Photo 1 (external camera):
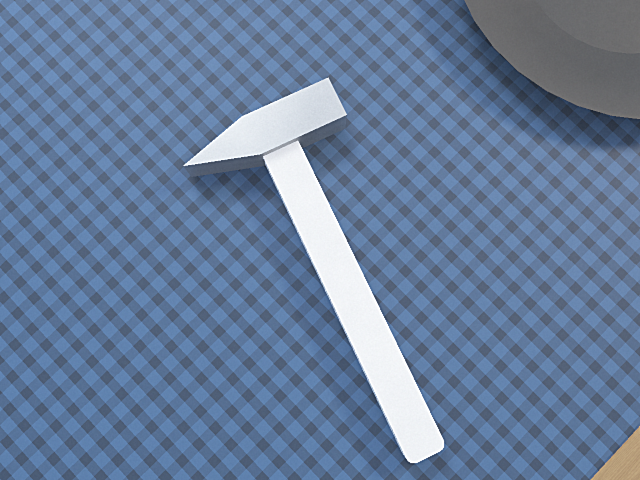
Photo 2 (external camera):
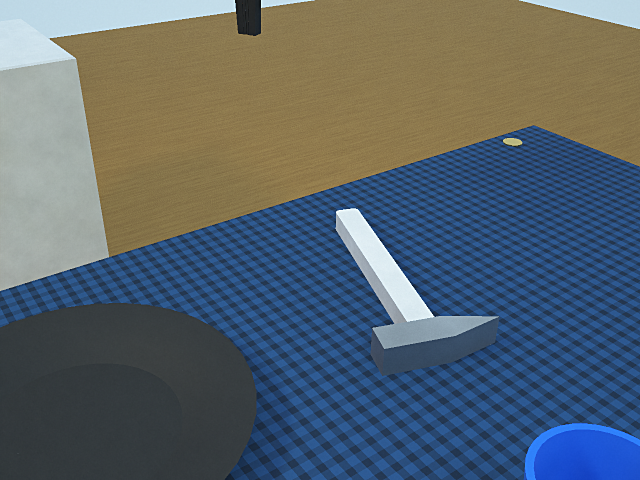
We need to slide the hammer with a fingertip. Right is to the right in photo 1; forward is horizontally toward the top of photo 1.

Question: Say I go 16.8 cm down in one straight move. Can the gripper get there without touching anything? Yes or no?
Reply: Yes
